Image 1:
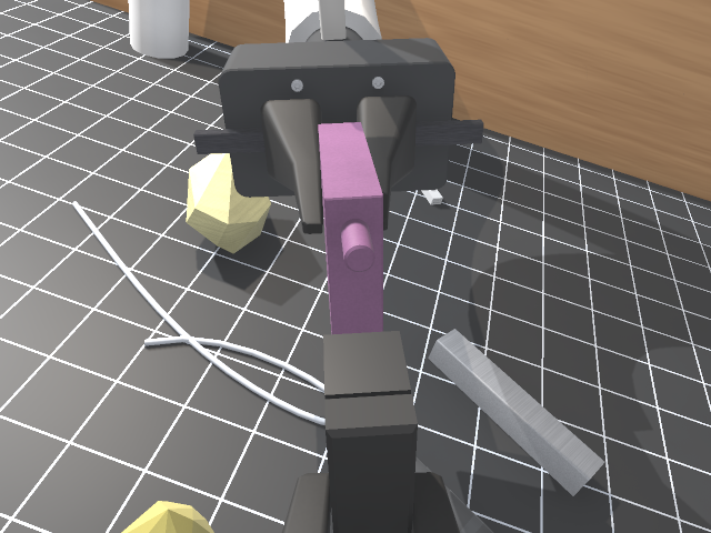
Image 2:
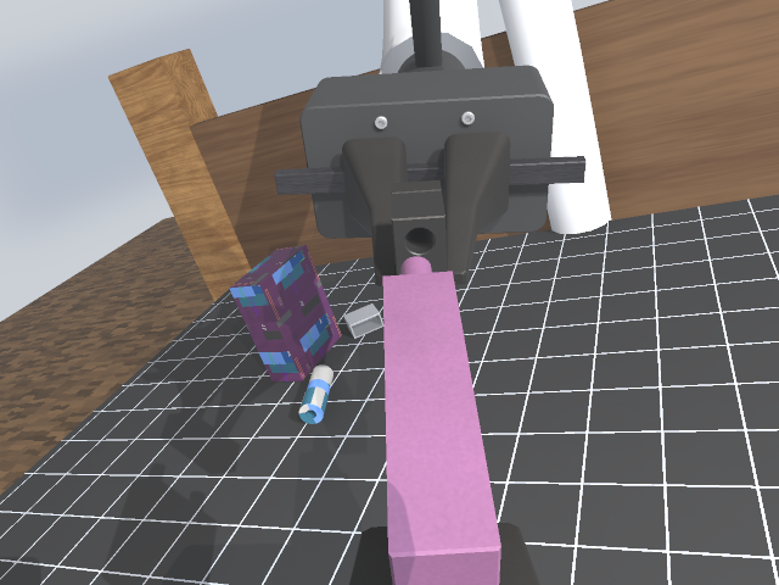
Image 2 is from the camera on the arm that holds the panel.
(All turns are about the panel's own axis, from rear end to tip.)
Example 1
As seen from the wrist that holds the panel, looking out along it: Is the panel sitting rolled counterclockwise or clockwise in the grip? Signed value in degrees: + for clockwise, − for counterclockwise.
0.1
